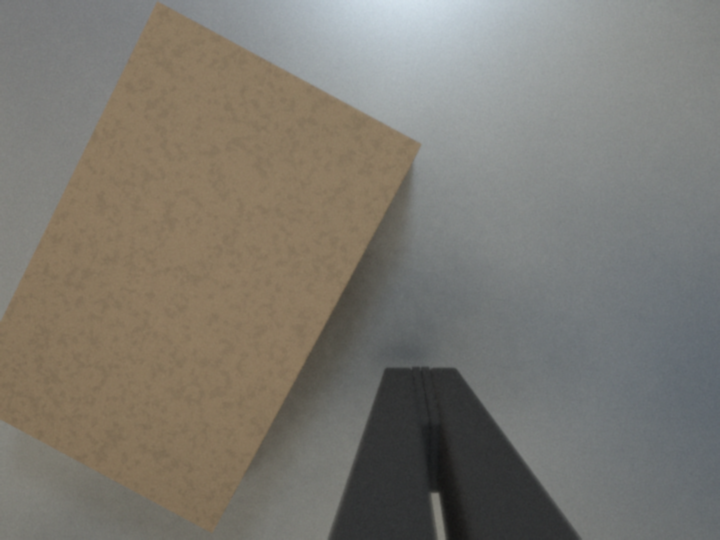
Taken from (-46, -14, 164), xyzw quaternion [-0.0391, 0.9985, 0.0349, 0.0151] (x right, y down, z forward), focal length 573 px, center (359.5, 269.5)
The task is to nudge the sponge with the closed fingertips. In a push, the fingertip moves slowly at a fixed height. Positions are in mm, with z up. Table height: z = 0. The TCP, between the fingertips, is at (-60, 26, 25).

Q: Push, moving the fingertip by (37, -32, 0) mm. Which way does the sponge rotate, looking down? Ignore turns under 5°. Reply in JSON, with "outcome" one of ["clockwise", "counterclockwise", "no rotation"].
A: {"outcome": "counterclockwise"}

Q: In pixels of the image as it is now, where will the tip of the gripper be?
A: (279, 257)
